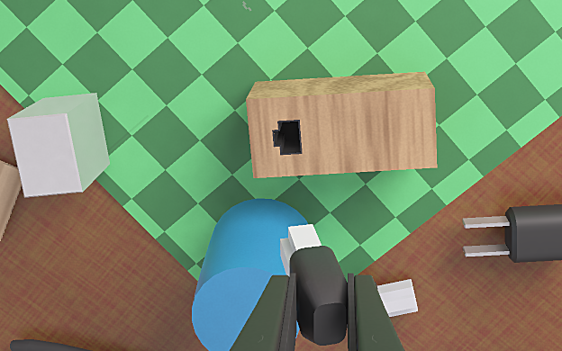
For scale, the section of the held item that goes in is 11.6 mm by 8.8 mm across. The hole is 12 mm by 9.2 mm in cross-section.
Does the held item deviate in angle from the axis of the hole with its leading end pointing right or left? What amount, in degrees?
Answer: Left, 15 degrees
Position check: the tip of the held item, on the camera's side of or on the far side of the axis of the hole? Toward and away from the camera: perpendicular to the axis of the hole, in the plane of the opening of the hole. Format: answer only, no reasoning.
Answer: Far side
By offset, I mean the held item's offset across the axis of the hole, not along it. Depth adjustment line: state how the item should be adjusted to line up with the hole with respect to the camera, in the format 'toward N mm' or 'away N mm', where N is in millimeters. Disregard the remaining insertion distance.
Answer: toward 6.8 mm
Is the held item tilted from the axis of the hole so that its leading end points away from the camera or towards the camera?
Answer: Towards
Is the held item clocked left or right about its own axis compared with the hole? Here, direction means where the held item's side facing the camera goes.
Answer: Right
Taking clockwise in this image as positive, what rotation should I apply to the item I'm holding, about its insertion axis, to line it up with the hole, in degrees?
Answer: -4°
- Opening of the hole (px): (289, 137)
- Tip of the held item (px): (300, 244)
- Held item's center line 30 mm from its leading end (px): (325, 311)
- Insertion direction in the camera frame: [0.00, -0.23, 0.97]
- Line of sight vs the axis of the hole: 18 degrees
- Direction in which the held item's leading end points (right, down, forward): [-0.24, -0.30, 0.92]
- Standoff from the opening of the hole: 69.3 mm
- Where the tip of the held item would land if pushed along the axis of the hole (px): (310, 158)
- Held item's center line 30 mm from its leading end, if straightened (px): (293, 304)
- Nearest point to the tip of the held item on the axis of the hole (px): (271, 215)
